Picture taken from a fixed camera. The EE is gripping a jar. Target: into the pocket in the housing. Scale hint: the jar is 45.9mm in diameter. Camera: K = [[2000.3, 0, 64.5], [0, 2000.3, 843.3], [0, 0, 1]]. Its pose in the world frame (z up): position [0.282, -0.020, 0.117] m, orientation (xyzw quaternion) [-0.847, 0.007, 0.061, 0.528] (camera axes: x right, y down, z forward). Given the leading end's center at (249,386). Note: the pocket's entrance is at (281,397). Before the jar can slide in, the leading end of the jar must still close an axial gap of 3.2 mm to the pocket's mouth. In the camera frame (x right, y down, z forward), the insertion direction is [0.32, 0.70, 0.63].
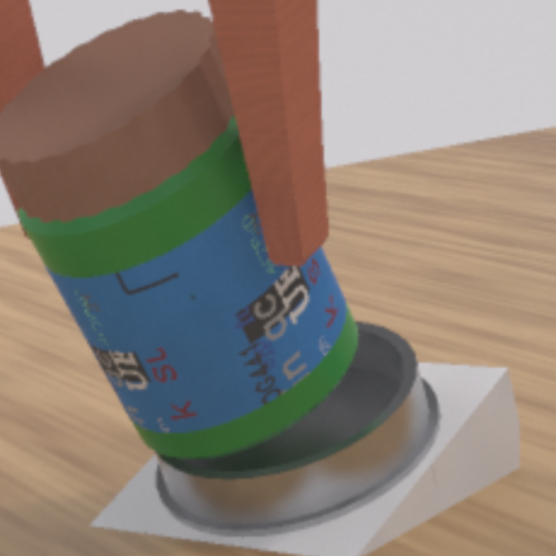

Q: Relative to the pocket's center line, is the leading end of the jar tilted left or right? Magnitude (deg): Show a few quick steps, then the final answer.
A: Leading end at (249,386)
50 mm back along its center line: (137,163)
If it were straight, that would be at (175,145)
The difference has a component of 41.5 px left
At about 5.73 px/mm, that's 41.5 / 5.73 = 7.2 mm
Its tail end leans asin(7.2 / 50) = 8° that way, so its leading end points right
=> Right, 8 degrees
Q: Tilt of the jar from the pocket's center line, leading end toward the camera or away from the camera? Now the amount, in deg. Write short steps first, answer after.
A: If it were straight, the jar would be seen about 61° from end-on
It's seen about 61° from end-on
Its tail end leans 61 - 61 = 0°
=> 0 degrees
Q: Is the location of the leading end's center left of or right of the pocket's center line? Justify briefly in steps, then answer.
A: Leading end at (249,386), pocket at (281,397)
Gap along the axis ≈ 3.2 mm
Pushed straight in, it lands at (254,400)
Its miss has a component of 27.1 px left
Scale that way ≈ 5.26 px/mm
Offset = 27.1 / 5.26 = 5.2 mm
=> Left
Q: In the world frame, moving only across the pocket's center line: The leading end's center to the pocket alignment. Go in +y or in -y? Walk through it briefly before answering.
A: Move right ≈ 5.2 mm, along [0.97, 0.03, 0.22]
Move away from the camera ≈ -2.1 mm, along [-0.09, 0.96, 0.26]
y: 5.2 × 0.03 + -2.1 × 0.96 = -1.9 mm
=> -y
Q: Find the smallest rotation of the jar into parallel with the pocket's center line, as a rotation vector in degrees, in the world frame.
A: [-1, 8, 2]
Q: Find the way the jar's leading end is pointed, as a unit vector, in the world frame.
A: [0.34, 0.28, -0.90]
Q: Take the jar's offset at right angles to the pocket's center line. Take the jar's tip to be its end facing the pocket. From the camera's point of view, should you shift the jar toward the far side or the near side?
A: The near side
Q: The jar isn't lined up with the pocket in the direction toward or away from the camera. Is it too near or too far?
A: Too far
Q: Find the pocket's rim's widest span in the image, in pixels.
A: 251 px
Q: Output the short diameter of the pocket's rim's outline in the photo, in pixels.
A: 125 px
